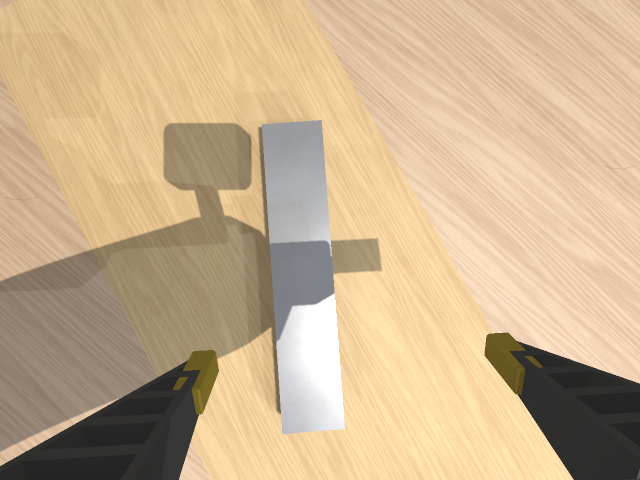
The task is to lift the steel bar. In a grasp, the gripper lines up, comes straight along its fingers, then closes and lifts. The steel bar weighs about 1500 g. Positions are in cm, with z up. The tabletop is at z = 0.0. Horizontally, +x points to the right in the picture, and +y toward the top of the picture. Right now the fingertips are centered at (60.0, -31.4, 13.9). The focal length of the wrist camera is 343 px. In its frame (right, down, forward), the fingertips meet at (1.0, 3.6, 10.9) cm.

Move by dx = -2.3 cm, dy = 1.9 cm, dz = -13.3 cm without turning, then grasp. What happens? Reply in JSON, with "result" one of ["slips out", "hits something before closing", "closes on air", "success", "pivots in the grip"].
{"result": "success"}

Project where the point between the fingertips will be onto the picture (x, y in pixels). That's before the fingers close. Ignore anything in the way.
(299, 273)

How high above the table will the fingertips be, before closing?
0.6 cm

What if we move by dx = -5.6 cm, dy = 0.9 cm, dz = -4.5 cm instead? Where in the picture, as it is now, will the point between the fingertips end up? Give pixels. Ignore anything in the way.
(217, 304)

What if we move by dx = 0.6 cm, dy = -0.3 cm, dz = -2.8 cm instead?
(360, 341)
